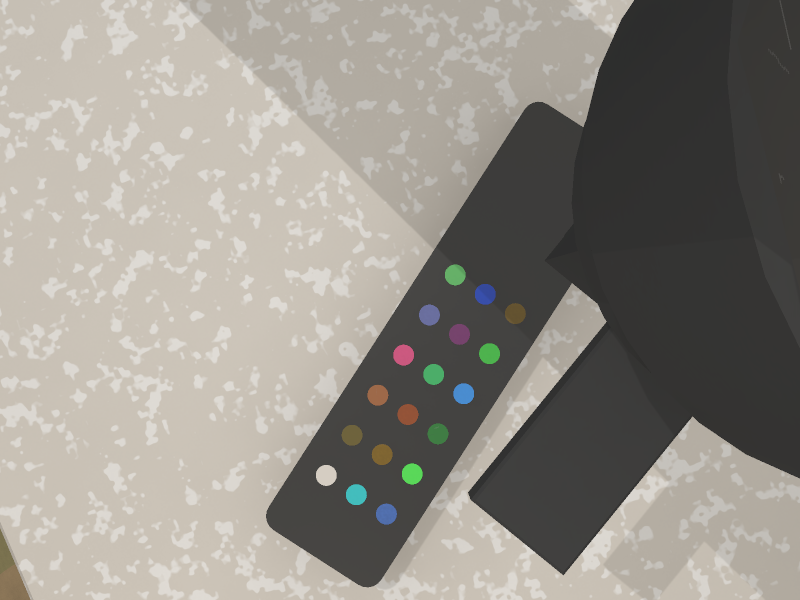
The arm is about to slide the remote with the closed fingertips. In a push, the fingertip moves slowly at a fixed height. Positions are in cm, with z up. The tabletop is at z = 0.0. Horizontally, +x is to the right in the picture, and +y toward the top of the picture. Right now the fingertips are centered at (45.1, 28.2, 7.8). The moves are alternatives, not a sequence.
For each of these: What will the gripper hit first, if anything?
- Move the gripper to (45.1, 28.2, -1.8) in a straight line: The remote
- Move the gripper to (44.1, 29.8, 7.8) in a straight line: Nothing
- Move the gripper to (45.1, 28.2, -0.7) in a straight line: The remote
